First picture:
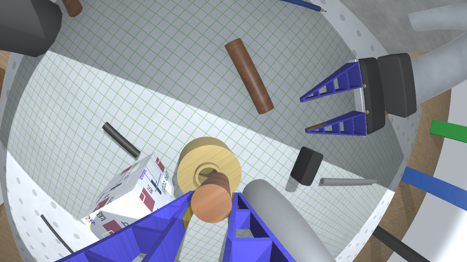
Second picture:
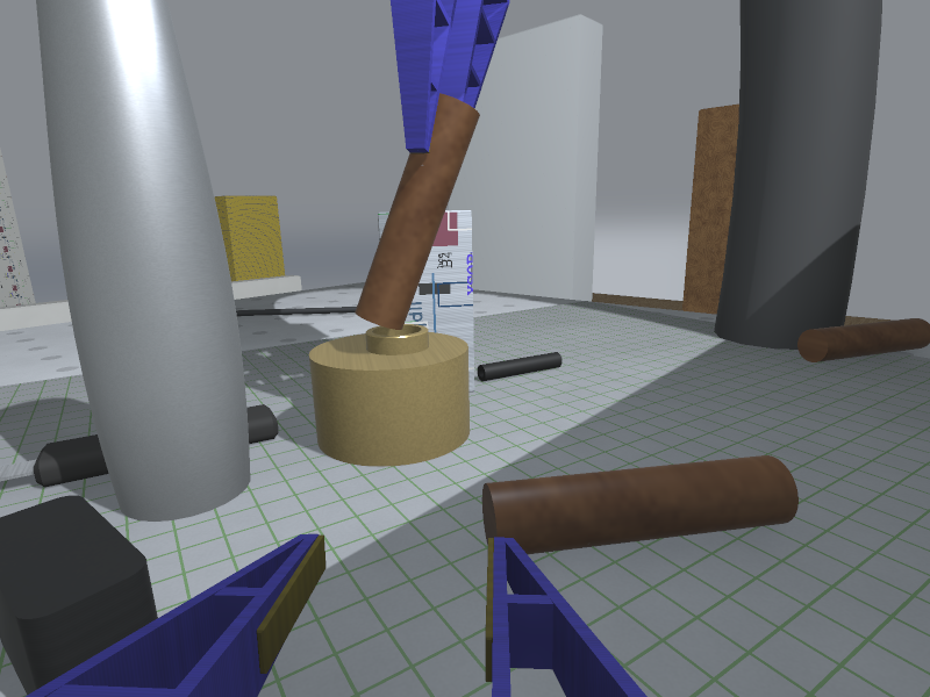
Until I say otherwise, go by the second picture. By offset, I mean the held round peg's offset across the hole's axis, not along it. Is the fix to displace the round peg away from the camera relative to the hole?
Yes

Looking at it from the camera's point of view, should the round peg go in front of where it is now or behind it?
behind

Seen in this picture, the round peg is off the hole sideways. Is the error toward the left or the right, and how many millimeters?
Toward the left, 6.7 mm

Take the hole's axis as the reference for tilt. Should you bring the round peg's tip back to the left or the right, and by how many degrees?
The right, 22°

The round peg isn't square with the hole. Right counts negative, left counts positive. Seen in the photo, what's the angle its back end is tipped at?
-22°

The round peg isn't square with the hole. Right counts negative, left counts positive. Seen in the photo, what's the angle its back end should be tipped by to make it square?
22°
